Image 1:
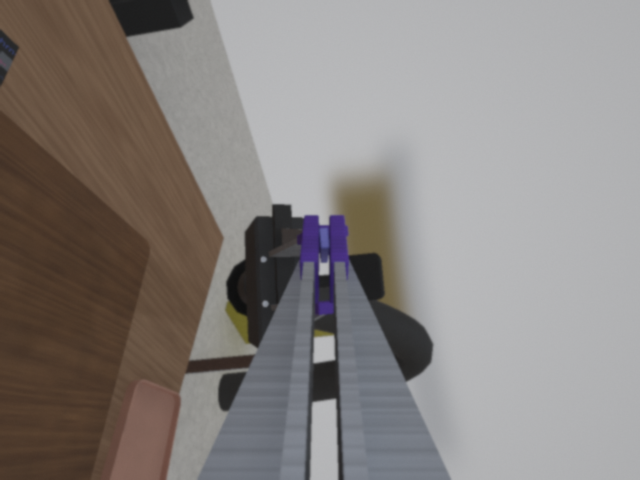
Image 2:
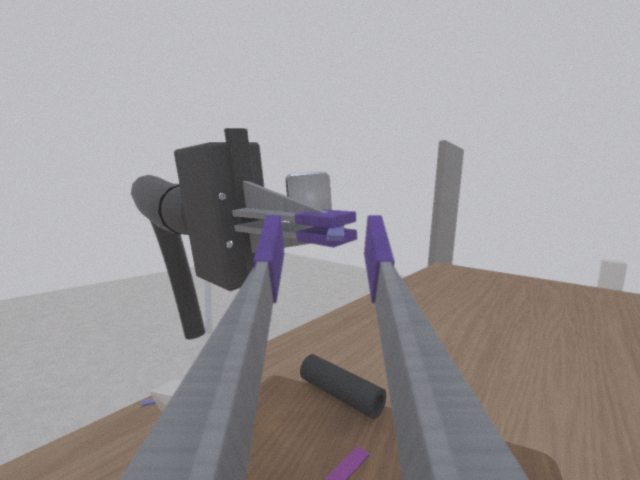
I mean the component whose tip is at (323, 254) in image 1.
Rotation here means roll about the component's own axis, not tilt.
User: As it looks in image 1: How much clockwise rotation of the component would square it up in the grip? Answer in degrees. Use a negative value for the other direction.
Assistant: +6
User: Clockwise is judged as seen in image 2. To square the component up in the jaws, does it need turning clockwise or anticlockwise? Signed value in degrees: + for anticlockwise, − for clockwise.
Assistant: +6
